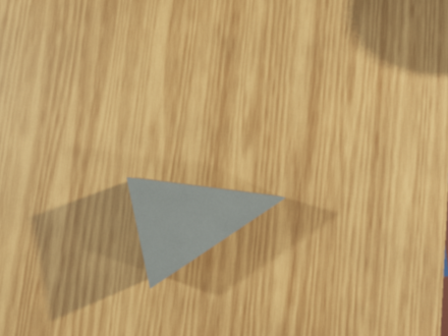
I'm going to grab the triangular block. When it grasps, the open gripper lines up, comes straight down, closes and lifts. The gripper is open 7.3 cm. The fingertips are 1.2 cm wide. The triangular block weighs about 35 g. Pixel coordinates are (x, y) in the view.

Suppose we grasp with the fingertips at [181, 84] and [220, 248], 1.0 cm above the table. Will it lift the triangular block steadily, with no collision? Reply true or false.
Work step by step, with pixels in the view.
Way in: clear.
The fingers overlap it by 2.0 cm from their tips.
Width at the pads: 2.4 cm
Once gripped, the pads press on it about 20° from head-on.
Weight: about 35 g
Center of mass: [189, 217], 0.9 cm horizontally from the middle of where it's gripped
The pads can hold that.
Answer: true
